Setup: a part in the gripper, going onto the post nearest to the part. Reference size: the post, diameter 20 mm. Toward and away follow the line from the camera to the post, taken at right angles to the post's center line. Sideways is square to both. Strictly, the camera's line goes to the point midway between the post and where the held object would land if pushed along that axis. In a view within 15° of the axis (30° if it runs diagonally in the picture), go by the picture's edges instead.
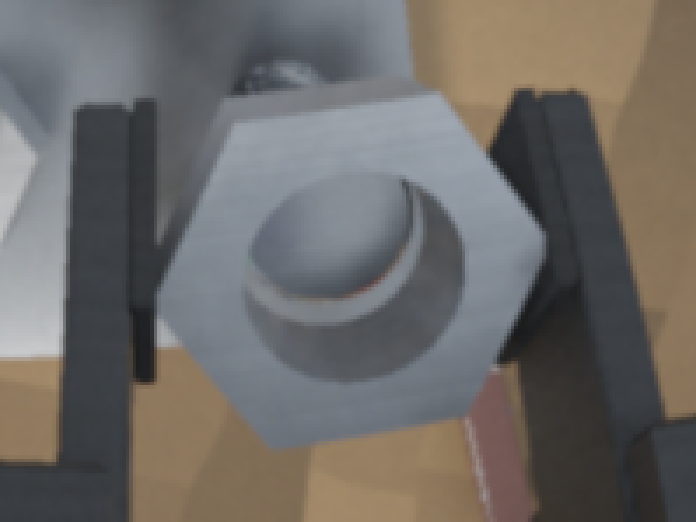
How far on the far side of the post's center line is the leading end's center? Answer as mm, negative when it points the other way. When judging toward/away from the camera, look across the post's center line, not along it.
1
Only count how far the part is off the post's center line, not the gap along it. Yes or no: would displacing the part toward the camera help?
Yes
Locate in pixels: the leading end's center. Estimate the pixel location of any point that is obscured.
[327, 233]
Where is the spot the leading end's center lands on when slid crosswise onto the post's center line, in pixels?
[328, 225]
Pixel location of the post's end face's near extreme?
[294, 145]
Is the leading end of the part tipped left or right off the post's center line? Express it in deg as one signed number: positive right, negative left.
-3
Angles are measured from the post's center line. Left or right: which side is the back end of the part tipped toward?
Right
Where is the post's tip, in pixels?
[326, 220]
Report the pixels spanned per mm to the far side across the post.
8.8
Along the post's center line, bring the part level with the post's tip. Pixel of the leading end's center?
[325, 228]
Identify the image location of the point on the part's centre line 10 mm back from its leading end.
[343, 259]
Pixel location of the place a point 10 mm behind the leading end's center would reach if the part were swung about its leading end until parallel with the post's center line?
[338, 259]
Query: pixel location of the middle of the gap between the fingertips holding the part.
[325, 152]
